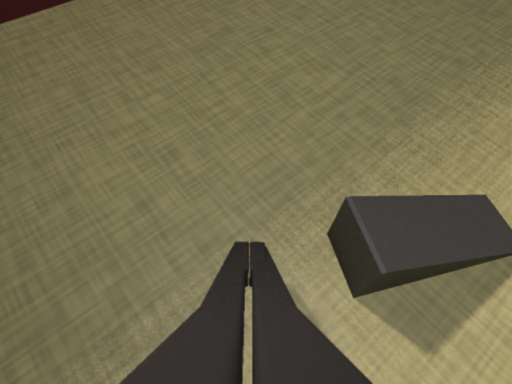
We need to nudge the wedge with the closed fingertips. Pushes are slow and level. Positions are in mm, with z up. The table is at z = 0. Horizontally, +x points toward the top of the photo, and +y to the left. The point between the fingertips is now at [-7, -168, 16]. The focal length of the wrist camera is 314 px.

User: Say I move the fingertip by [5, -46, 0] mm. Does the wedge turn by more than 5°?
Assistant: No
